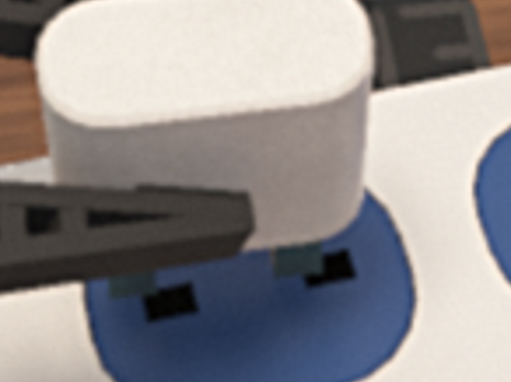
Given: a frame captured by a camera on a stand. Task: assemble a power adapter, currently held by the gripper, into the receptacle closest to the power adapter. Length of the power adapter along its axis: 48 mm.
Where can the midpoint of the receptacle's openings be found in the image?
(249, 285)
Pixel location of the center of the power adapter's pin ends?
(214, 275)
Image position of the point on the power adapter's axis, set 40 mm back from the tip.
(207, 88)
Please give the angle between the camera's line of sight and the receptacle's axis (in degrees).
29.4°
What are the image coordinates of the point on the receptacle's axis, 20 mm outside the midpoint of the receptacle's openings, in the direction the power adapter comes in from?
(248, 206)
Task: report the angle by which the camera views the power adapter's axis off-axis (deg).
32.6°
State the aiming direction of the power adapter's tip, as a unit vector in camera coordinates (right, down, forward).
[-0.01, 0.66, 0.75]
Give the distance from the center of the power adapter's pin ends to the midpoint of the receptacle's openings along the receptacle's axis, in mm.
3.9 mm
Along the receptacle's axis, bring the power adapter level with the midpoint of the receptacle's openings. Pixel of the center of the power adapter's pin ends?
(215, 289)
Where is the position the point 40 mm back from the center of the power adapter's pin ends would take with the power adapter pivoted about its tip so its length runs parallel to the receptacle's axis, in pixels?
(206, 102)
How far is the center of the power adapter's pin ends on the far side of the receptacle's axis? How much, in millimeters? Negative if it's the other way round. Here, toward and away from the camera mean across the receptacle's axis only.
-0.5
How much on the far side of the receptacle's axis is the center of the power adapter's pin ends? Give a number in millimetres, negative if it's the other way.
-0.5
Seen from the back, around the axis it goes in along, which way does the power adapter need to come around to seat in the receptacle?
Counterclockwise
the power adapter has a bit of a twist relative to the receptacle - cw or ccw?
cw
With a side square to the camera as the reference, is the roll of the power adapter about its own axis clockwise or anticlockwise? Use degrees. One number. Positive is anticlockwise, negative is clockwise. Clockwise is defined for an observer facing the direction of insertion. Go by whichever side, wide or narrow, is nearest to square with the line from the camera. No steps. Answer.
5.3
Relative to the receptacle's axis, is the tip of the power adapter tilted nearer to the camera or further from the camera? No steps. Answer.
nearer
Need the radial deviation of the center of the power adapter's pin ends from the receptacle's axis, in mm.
4.7 mm
